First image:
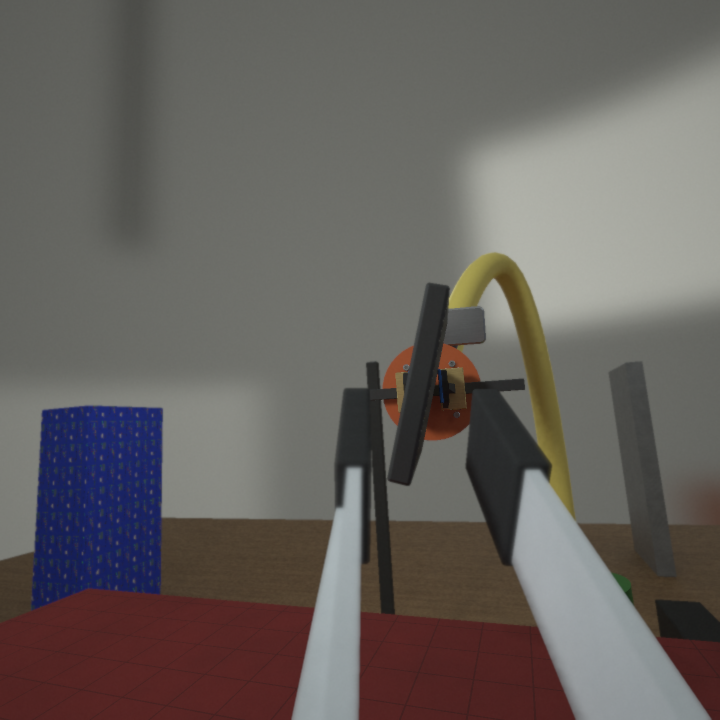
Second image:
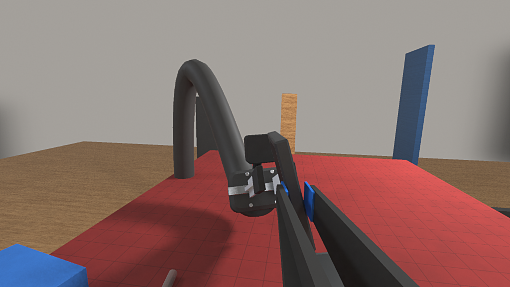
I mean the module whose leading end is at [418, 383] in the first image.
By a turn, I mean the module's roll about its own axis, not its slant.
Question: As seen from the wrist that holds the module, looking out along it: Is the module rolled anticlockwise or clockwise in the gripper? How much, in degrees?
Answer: 16 degrees anticlockwise
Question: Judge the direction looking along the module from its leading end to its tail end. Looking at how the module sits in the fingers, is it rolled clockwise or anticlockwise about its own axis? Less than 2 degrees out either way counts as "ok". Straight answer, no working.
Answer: clockwise
